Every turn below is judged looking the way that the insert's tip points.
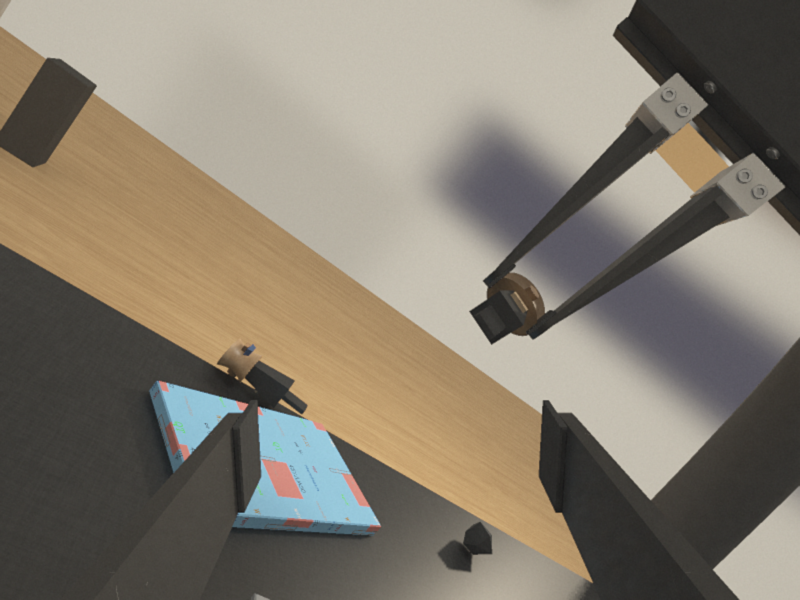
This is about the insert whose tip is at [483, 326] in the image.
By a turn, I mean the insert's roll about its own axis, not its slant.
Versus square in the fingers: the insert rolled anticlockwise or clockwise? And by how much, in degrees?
6° anticlockwise
